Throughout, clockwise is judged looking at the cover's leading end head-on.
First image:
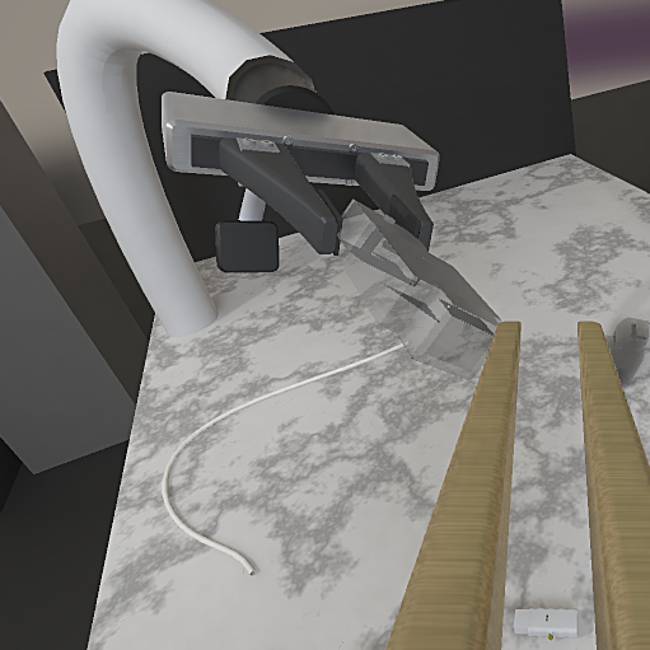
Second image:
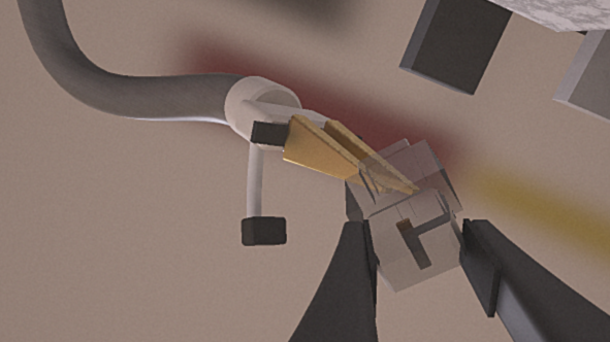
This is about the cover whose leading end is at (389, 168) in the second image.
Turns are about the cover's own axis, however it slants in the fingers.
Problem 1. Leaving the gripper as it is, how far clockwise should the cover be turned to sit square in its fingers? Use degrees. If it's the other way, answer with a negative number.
-27
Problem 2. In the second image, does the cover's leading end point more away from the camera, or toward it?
Away
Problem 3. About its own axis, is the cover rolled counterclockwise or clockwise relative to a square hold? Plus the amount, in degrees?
Clockwise, 27 degrees
